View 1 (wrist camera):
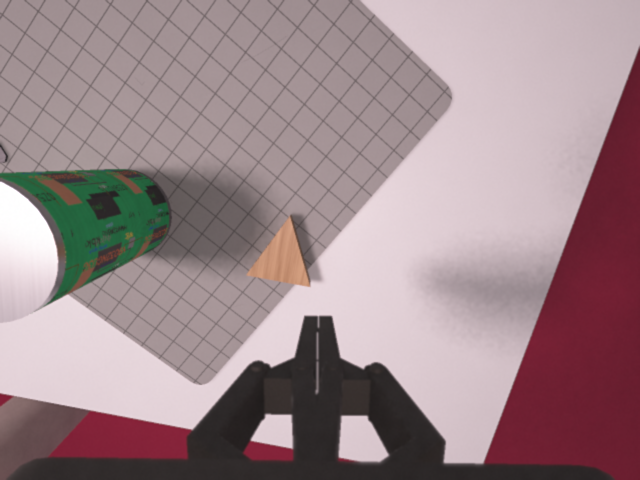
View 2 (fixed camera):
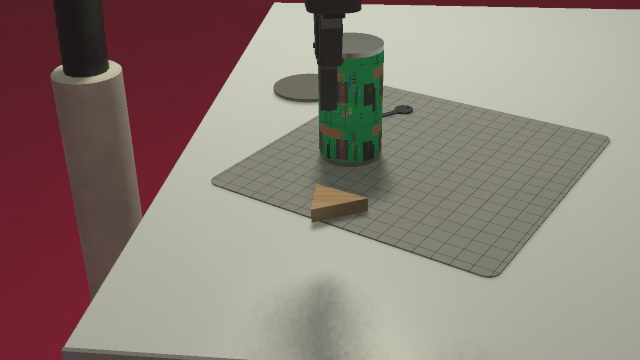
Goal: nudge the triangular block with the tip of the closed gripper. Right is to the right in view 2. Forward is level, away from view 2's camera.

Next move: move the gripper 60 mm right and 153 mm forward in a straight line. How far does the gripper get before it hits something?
About 121 mm
